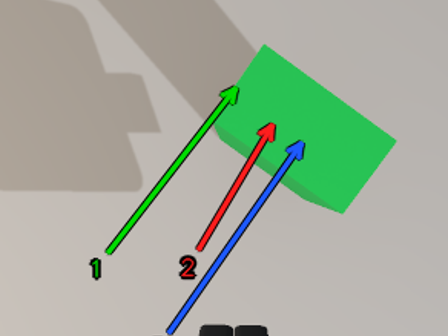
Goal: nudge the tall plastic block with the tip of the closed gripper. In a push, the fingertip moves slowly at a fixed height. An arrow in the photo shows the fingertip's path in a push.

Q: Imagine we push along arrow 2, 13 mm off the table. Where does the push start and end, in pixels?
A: From (199, 248) to (271, 125)

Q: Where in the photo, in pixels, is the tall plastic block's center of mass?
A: (289, 140)

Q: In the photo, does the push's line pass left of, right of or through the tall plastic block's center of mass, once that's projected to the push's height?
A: Left of it

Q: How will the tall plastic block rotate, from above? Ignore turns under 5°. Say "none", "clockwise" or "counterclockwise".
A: clockwise
